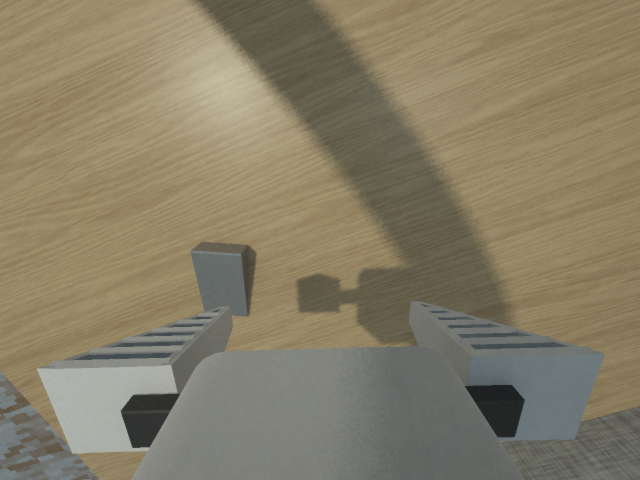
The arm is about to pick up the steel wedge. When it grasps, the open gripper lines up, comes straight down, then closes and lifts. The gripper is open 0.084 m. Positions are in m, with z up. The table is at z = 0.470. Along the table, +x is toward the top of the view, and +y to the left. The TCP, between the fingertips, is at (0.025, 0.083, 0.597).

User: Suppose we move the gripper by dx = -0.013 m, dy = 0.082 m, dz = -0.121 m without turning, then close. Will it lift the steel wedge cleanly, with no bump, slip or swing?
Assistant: Yes.
